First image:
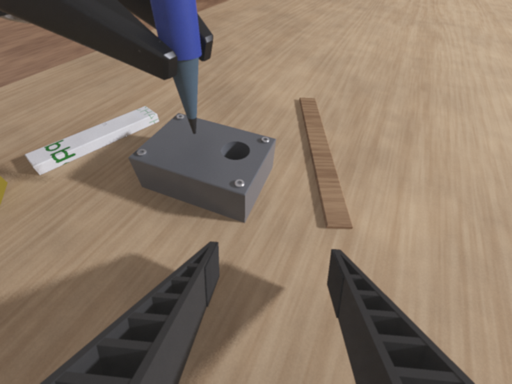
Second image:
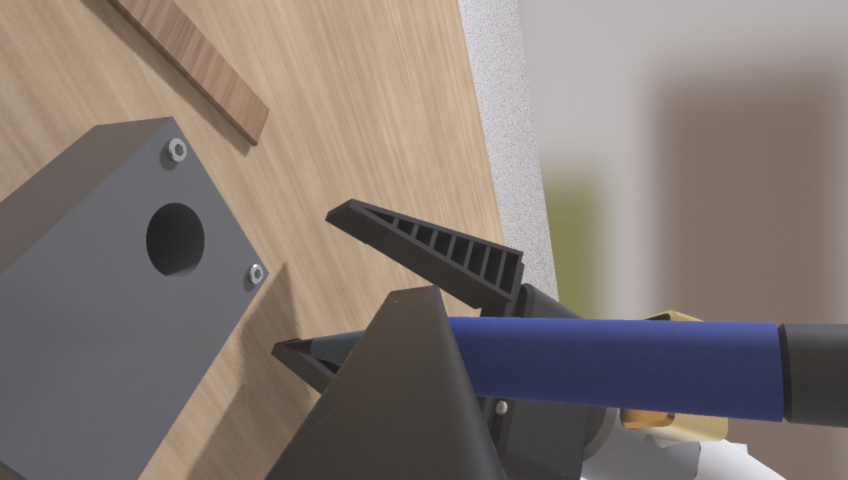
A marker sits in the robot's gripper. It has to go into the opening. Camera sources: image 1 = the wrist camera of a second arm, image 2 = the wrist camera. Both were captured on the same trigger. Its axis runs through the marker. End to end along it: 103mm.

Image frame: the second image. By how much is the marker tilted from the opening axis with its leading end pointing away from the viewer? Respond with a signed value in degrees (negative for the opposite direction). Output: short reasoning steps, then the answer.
If it were straight, the marker would be seen about 55° from end-on
It's seen about 50° from end-on
Its back end leans 55 - 50 = 5° toward the viewer, so its leading end points away from the viewer
Final answer: +5

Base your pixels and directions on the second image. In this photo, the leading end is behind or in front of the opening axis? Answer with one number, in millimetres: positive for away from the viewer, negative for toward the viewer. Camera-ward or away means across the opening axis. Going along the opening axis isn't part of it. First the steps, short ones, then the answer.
The second image: leading end at [286, 345], opening at [177, 240]
The first image: leading end at [194, 133], opening at [235, 150]
Let g be the gap along the axis, d the offset away from the second image's camera, and s the offset downward in the second image
s ≈ 22.6 mm
In the second image it looks 22.1 mm out along the axis: 0.7 g + 0.71 d - 0.08 s = 22.1
In the first image it looks 8.2 mm out along the axis: 0.77 g - 0.61 d - 0.18 s = 8.2
Solving: g = 23.9 mm, d = 10.1 mm
Final answer: +10.1

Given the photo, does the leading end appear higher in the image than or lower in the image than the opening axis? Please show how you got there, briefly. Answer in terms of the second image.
Leading end at [286, 345], opening at [177, 240]
Gap along the axis ≈ 23.9 mm
Pushed straight in, it lands at [202, 339]
Its miss has a component of 98.3 px toward the bottom of the picture
Scale that way ≈ 4.36 px/mm
Offset = 98.3 / 4.36 = 22.5 mm
Final answer: Lower

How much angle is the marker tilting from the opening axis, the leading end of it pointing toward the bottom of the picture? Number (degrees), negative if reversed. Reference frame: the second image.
+2

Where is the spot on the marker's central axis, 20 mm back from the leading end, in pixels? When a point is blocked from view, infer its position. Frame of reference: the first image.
[187, 90]

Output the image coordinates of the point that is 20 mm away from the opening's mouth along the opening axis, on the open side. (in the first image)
[234, 120]

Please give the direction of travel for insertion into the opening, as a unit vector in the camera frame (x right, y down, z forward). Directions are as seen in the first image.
[-0.04, 0.65, 0.76]

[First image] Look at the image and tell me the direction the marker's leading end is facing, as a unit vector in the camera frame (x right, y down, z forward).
[-0.04, 0.72, 0.70]

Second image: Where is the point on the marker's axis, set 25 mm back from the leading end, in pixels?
[383, 351]

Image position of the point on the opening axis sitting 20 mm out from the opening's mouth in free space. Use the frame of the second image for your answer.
[249, 239]

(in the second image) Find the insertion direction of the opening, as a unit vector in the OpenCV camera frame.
[-0.93, 0.01, 0.38]

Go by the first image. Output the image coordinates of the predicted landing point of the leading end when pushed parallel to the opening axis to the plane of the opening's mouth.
[201, 170]

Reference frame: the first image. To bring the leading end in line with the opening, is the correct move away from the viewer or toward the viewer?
Away
